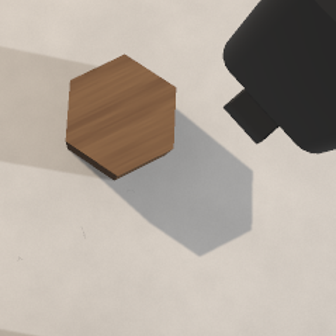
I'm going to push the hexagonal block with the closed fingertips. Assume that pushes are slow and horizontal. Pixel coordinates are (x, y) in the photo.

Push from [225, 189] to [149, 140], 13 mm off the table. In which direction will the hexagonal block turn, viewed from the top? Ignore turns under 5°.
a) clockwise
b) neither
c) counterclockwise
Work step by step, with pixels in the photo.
In the photo, it goes mostly left.
The center of mass is at [119, 119].
The push's line passes through the center of mass.
Pushing left, through the center of mass, slides it with almost no turn.
Answer: b
